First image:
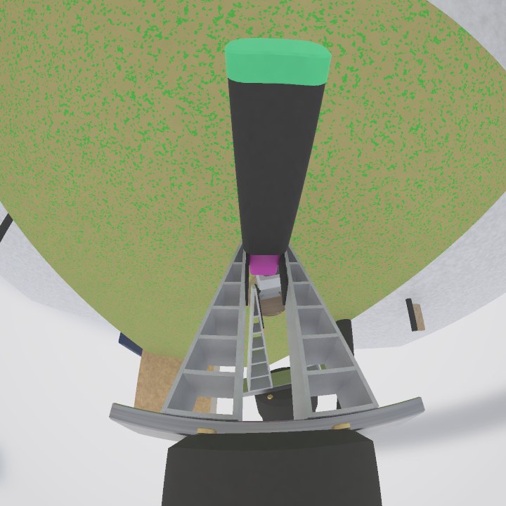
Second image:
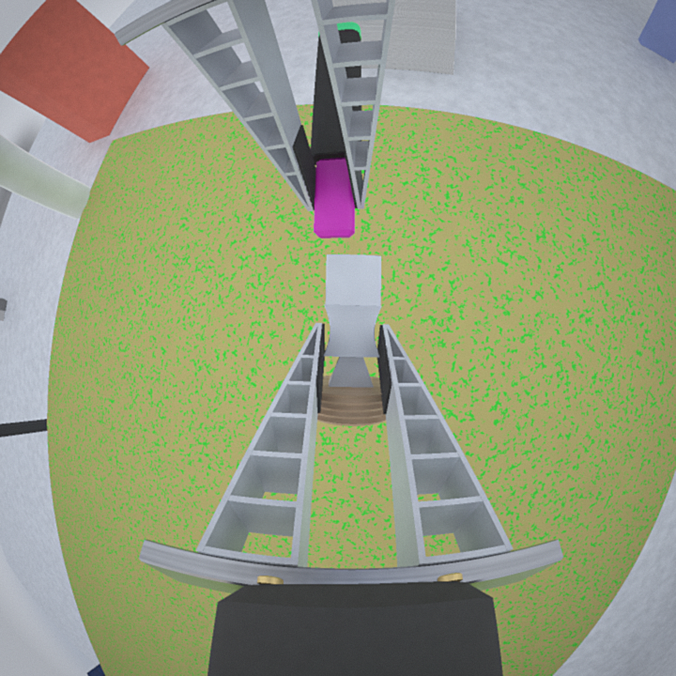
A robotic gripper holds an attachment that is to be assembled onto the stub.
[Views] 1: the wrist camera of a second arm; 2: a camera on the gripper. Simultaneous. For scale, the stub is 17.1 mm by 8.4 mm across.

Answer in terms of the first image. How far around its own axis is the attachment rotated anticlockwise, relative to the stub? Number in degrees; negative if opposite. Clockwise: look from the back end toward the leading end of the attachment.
-11
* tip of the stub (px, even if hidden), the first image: (263, 270)
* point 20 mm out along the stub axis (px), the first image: (262, 280)
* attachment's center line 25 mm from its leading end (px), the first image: (271, 281)
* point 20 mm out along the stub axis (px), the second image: (333, 283)
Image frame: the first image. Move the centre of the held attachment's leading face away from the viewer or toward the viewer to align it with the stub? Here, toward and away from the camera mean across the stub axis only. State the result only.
toward
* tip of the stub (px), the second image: (334, 236)
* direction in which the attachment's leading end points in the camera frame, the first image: [-0.01, -0.44, -0.90]
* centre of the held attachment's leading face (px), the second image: (353, 257)
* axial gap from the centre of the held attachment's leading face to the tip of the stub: 8.3 mm
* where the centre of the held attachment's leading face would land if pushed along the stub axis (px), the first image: (274, 264)
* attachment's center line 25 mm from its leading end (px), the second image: (352, 315)
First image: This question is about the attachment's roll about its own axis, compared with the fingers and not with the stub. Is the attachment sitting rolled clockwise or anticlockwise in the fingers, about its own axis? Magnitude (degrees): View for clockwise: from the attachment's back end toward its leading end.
0 degrees
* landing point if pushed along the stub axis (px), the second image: (353, 238)
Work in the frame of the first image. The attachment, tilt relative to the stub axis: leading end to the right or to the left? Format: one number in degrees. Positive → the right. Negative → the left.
0
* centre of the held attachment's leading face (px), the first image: (273, 269)
